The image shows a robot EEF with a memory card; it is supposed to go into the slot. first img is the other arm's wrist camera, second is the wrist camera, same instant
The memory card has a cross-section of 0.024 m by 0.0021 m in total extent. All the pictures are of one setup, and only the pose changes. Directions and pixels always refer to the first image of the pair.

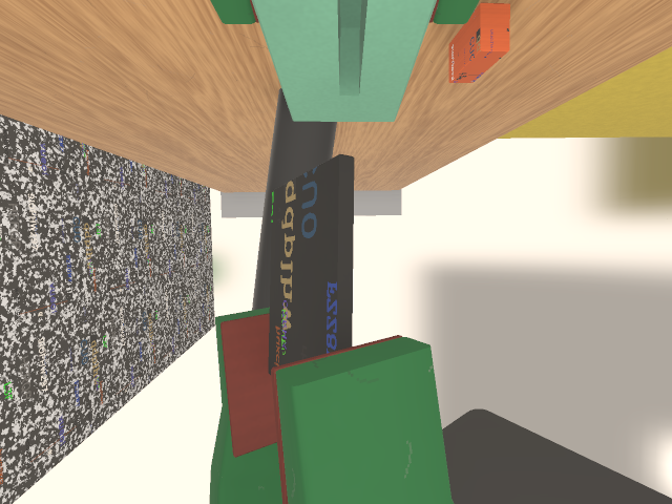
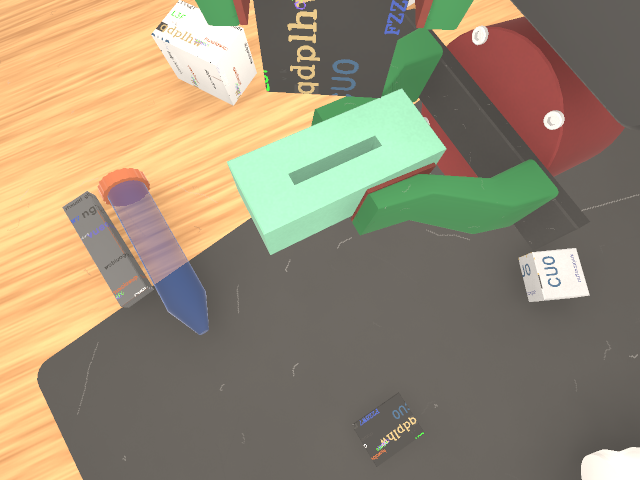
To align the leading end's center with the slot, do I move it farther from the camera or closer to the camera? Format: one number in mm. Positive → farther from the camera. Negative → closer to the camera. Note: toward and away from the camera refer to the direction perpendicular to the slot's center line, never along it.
-1
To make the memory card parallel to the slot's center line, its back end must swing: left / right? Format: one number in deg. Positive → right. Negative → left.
0
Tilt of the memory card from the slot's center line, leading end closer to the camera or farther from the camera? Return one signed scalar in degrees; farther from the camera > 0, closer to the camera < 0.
0

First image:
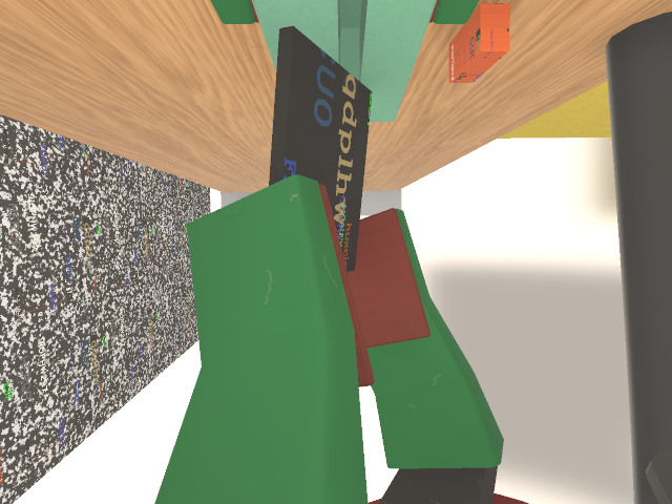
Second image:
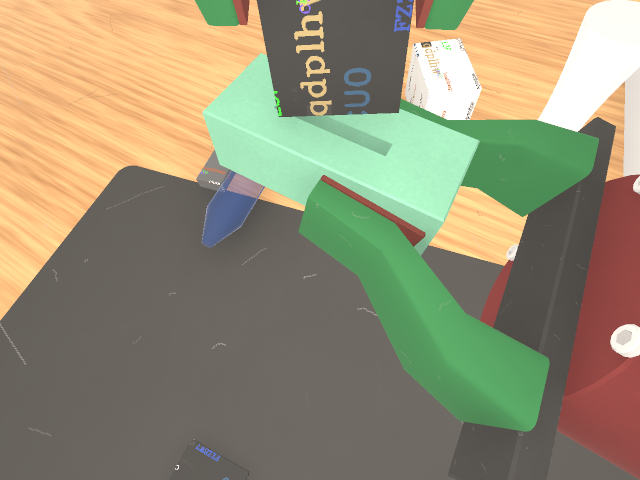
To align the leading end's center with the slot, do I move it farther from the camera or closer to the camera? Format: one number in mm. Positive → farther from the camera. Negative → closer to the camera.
0
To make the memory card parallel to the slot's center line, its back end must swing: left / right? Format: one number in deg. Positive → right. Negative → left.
4
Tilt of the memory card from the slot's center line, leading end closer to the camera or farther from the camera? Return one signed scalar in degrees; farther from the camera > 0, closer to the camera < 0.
-9

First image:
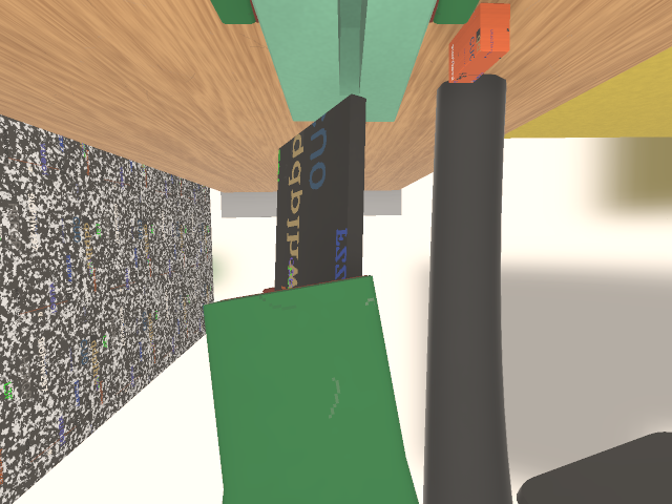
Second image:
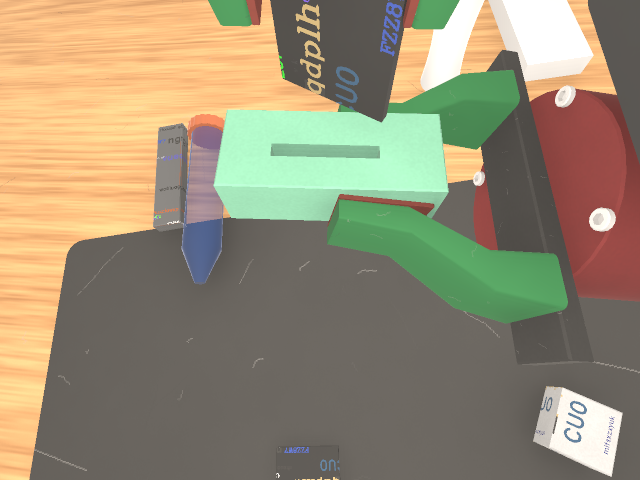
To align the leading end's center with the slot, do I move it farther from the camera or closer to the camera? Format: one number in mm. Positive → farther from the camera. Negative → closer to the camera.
1
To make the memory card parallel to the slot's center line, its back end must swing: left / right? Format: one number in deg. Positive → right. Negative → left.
1
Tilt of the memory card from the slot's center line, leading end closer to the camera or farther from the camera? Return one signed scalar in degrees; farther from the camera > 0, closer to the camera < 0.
-1

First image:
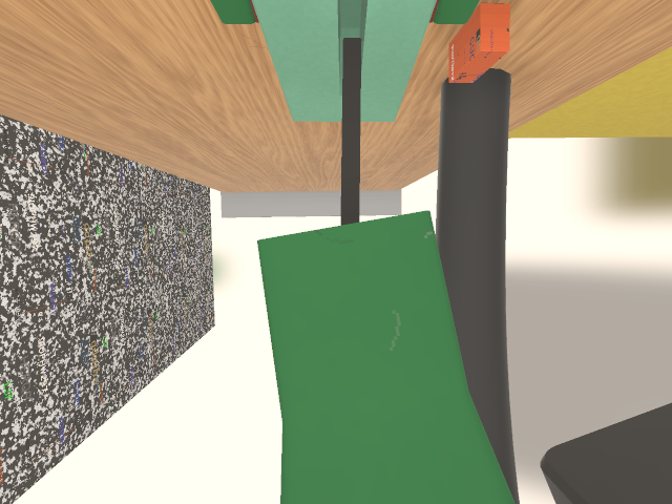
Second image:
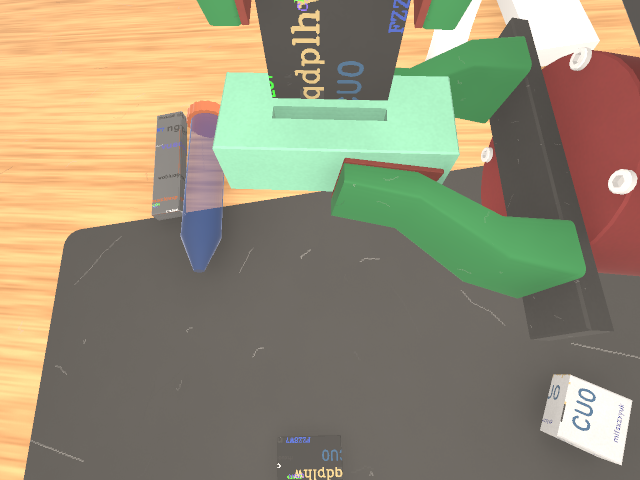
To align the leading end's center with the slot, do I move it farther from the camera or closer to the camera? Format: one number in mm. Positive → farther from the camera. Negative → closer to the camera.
0
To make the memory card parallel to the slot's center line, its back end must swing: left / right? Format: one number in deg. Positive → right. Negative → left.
0
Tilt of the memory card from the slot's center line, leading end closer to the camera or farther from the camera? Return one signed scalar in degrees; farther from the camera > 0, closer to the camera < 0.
0

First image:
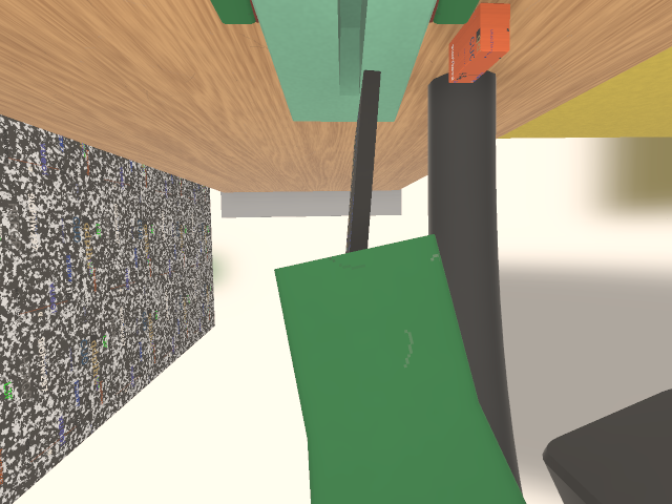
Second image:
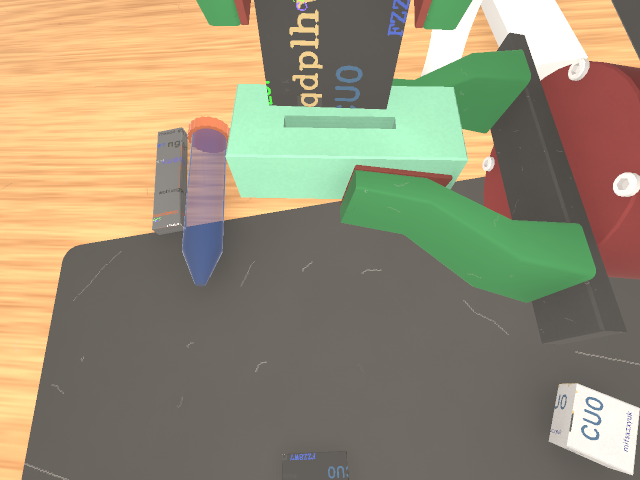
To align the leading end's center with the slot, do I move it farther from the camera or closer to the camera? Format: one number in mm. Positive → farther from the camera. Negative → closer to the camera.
-3
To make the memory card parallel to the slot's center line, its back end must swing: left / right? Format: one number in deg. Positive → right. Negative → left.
4
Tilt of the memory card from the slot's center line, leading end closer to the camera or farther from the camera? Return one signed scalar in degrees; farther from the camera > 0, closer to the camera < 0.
1
